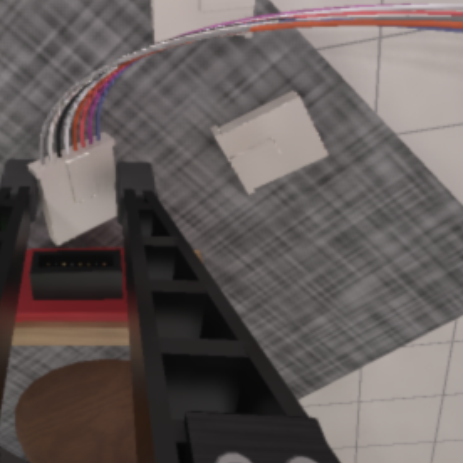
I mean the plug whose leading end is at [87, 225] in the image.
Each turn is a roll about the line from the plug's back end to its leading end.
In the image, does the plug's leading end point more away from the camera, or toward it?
away
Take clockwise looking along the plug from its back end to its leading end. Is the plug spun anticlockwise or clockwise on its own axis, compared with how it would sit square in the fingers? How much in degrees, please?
31 degrees anticlockwise
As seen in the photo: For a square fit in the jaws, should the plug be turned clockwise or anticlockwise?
clockwise
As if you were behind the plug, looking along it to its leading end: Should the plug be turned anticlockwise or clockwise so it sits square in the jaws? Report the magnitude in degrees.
31 degrees clockwise
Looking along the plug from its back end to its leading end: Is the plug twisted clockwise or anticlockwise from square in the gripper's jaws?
anticlockwise
